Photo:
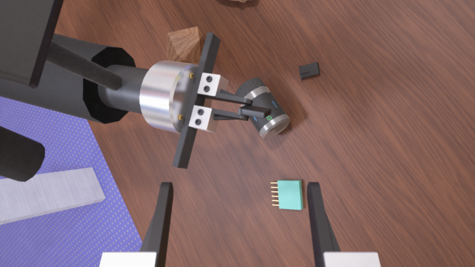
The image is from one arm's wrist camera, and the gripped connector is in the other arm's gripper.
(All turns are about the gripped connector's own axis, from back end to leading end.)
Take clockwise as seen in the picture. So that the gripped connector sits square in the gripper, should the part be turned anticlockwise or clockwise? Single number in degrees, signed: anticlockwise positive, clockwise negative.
-26.2

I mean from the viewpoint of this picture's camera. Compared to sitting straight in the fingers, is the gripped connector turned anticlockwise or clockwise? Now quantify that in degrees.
anticlockwise, 26.2°

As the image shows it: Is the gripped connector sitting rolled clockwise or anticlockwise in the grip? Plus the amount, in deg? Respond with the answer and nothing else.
anticlockwise, 26.2°
